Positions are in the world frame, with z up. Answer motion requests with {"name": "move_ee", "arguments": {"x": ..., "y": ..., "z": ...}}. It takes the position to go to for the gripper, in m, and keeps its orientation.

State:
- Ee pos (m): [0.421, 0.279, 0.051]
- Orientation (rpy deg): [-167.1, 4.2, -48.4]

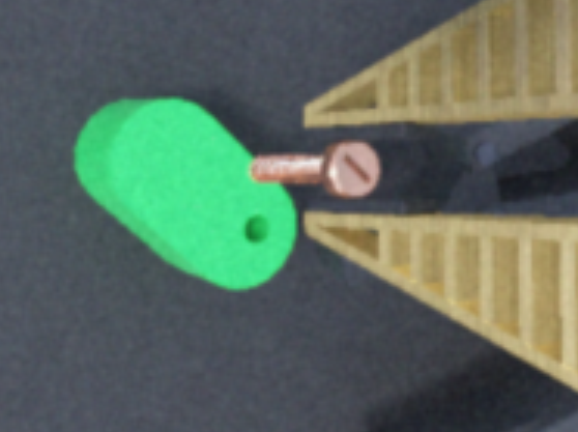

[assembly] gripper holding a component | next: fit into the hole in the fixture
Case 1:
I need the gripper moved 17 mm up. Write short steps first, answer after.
Now at [0.421, 0.279, 0.051]
Move by [0.000, 0.000, 0.017]
x: 0.421 + 0.000 = 0.421
y: 0.279 + 0.000 = 0.279
z: 0.051 + 0.017 = 0.068
Final answer: {"name": "move_ee", "arguments": {"x": 0.421, "y": 0.279, "z": 0.068}}
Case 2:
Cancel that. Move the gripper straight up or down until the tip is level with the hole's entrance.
{"name": "move_ee", "arguments": {"x": 0.421, "y": 0.279, "z": 0.042}}
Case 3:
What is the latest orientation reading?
[-167.1, 4.2, -48.4]
